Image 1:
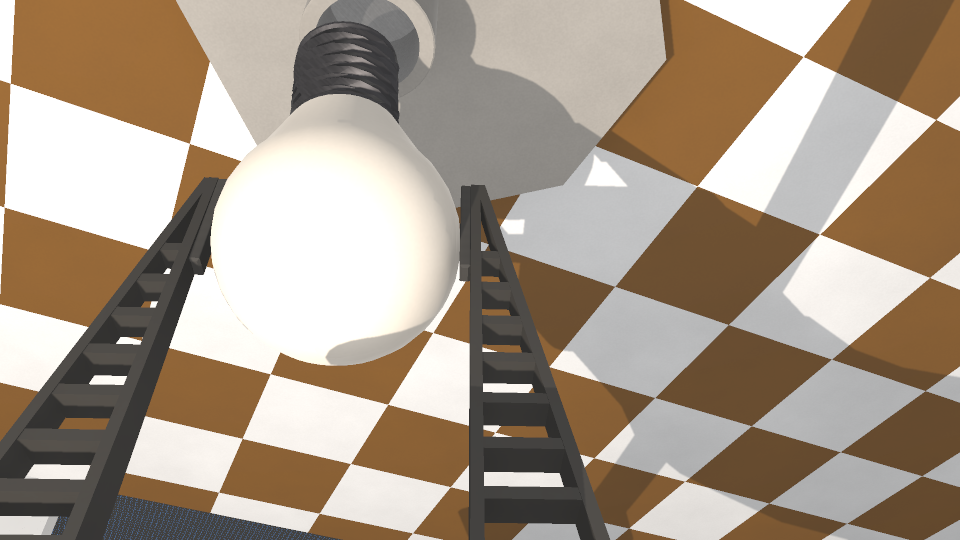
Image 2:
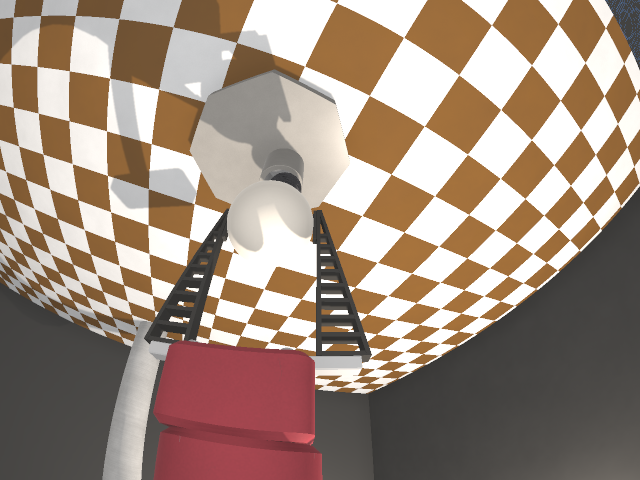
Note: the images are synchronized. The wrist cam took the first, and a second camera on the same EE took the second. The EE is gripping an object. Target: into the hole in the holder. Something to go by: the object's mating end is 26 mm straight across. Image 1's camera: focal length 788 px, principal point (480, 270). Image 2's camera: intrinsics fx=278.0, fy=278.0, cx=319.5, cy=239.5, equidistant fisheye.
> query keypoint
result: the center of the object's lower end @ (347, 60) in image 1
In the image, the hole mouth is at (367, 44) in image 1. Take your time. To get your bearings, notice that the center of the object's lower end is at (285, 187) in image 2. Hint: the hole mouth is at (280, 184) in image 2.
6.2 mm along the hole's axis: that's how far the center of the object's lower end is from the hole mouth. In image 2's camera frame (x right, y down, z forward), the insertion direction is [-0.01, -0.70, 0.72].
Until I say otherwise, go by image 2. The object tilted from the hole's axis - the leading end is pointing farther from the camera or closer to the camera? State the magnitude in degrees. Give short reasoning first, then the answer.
If it were straight, the object would be seen about 34° from end-on
It's seen about 24° from end-on
Its tail end leans 34 - 24 = 10° closer to the camera, so its leading end points farther from the camera
=> 10° farther
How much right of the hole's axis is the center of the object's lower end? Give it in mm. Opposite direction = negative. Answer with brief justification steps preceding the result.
Leading end at (285, 187), hole at (280, 184)
Gap along the axis ≈ 6.2 mm
Pushed straight in, it lands at (286, 183)
Its miss has a component of 5.2 px right
Scale that way ≈ 1.27 px/mm
Offset = 5.2 / 1.27 = 4.1 mm
=> 4.1
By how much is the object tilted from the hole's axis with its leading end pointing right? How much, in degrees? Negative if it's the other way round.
6
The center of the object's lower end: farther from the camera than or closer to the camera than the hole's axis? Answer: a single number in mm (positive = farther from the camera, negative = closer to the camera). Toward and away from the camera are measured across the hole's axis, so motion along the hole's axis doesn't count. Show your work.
Image 2: leading end at (285, 187), hole at (280, 184)
Image 1: leading end at (347, 60), hole at (367, 44)
Let g be the gap along the axis, d the offset away from image 2's camera, and s the offset to the right in image 2
s ≈ 4.1 mm
In image 2 it looks 1.7 mm out along the axis: 0.55 g + 0.83 d - 0.01 s = 1.7
In image 1 it looks 4.9 mm out along the axis: 0.49 g - 0.87 d + 0.04 s = 4.9
Solving: g = 6.2 mm, d = -2.0 mm
=> -2.0
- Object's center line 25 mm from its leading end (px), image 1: (344, 132)
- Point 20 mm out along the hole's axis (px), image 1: (359, 86)
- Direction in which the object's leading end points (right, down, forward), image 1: [-0.06, -0.82, 0.56]
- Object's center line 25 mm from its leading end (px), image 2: (279, 200)
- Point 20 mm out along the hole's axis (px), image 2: (277, 198)
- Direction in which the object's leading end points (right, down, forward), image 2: [0.05, -0.54, 0.84]
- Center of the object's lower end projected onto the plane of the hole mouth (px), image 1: (350, 48)
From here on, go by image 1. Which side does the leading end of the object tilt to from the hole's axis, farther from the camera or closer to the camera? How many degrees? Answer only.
10° closer
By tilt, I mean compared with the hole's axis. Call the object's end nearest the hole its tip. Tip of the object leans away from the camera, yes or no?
No
